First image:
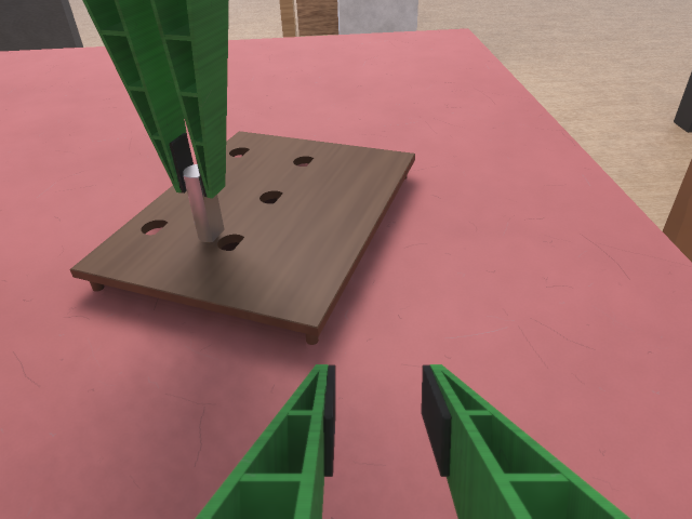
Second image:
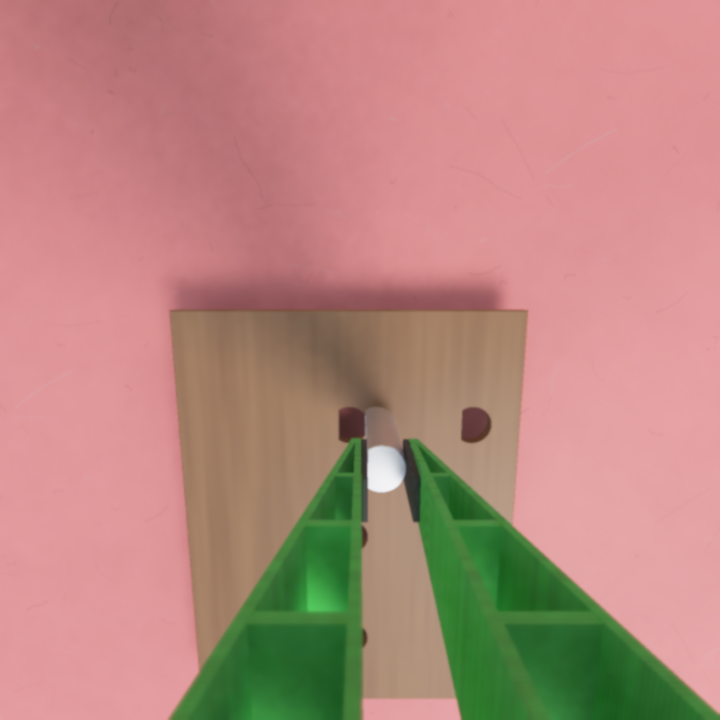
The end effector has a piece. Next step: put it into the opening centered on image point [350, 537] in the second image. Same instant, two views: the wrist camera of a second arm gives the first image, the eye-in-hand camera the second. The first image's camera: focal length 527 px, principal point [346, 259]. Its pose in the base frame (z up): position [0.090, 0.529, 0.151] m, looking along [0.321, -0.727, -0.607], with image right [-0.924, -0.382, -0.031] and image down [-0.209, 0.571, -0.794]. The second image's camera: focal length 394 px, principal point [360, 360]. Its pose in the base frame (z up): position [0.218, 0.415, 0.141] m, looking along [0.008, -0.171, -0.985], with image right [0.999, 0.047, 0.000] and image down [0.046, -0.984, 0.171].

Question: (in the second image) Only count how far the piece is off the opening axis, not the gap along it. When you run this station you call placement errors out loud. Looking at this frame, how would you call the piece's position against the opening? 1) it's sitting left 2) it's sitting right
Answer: 2

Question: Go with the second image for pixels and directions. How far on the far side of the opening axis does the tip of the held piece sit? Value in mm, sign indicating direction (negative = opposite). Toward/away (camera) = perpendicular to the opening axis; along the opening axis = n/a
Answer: -42.6
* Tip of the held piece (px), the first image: [212, 234]
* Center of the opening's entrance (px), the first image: [272, 197]
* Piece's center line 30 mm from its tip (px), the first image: [199, 175]
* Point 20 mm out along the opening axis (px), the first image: [267, 161]
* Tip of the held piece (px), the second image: [376, 424]
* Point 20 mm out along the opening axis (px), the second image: [348, 577]
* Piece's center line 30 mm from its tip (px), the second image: [381, 465]
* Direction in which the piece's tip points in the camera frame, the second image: [0.00, -0.18, 0.98]
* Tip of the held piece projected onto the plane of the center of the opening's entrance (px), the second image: [375, 421]
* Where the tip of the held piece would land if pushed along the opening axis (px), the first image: [213, 240]

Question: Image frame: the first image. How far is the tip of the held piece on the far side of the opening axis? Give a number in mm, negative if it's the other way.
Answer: -30.6
